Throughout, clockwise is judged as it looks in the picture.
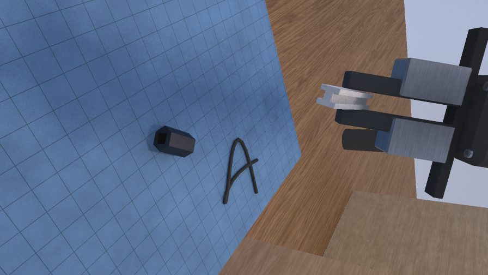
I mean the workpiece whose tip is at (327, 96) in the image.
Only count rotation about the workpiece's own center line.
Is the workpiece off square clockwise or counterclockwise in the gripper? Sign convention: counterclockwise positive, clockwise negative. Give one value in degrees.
-7
